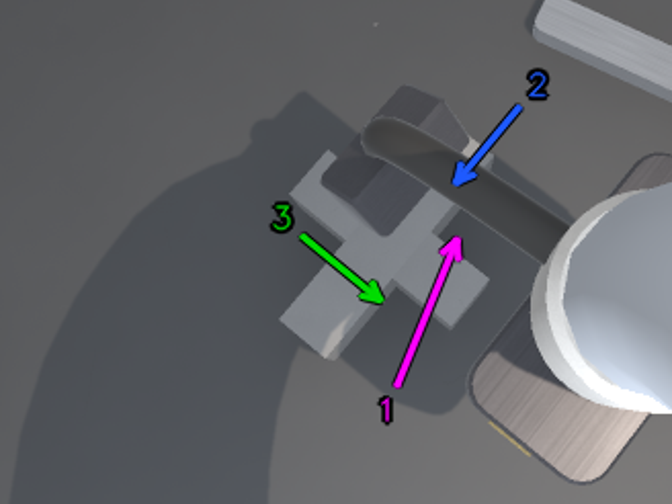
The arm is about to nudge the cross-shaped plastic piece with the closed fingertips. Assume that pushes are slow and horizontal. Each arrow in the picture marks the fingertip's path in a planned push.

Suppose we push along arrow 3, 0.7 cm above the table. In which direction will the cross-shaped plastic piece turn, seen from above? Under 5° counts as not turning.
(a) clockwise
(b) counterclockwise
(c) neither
b
